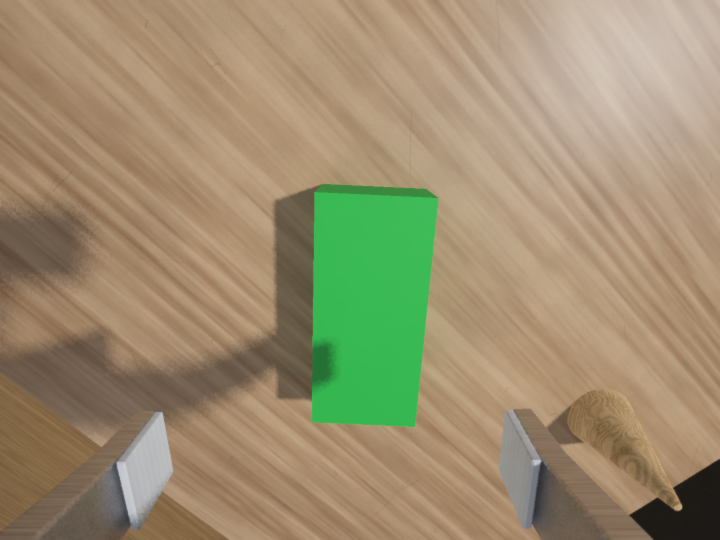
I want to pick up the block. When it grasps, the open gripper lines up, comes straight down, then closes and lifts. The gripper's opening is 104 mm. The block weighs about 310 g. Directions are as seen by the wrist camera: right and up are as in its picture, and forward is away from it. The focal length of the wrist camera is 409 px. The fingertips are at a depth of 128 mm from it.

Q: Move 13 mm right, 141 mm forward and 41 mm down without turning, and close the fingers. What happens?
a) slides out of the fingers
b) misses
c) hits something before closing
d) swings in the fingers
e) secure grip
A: a

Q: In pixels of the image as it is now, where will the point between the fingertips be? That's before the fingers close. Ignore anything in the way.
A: (367, 413)
